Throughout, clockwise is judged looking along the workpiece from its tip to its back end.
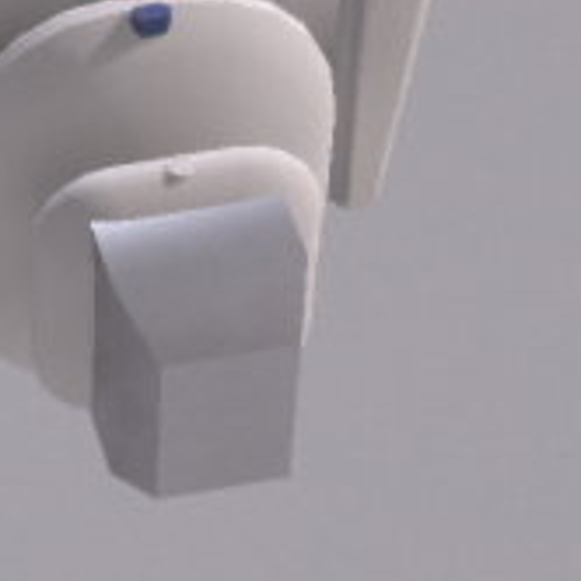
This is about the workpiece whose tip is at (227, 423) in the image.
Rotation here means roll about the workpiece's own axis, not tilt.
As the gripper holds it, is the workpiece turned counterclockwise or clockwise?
Counterclockwise

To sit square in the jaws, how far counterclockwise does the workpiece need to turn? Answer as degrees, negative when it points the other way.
-8
